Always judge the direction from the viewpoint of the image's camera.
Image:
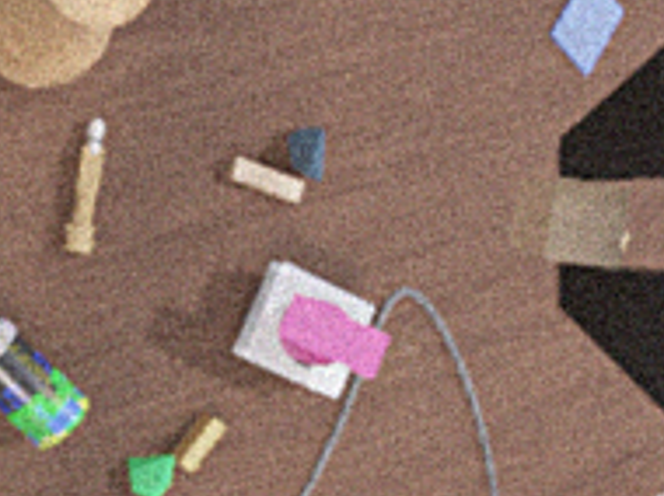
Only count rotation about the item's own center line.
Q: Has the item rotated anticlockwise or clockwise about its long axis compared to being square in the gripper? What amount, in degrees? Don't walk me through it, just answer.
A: Clockwise, 7°
